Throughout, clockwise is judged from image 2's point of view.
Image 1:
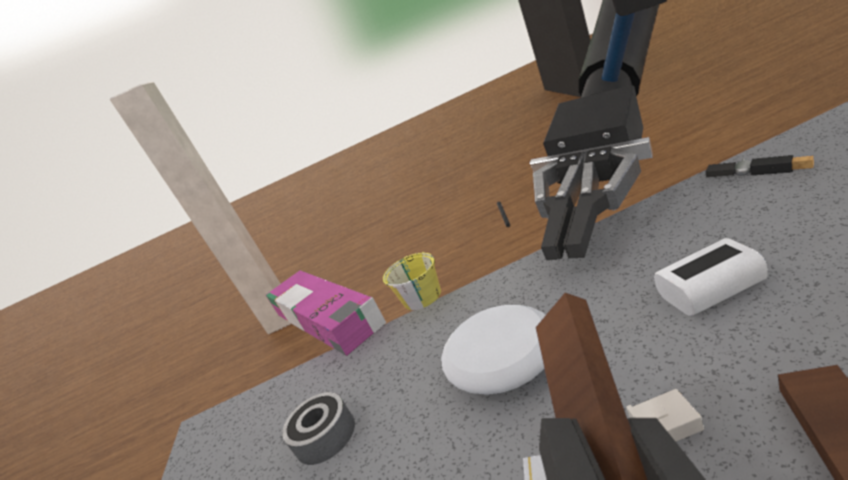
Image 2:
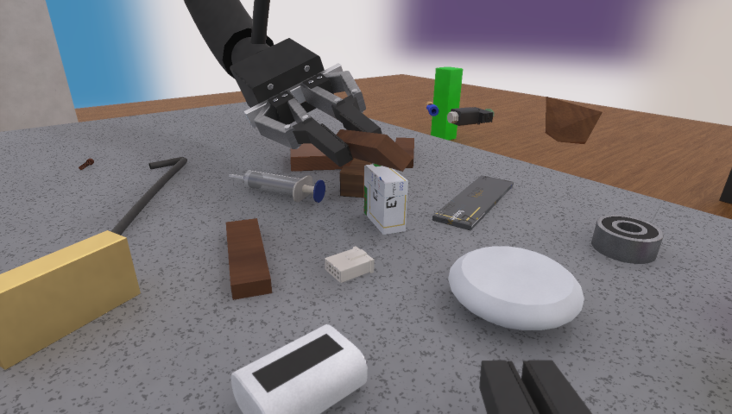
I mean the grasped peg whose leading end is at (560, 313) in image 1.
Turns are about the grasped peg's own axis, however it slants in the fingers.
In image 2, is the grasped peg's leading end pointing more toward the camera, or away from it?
toward
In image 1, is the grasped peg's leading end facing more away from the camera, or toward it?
away
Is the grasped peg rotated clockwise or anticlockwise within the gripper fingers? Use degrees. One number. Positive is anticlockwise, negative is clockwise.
24
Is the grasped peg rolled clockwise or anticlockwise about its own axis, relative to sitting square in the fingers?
anticlockwise
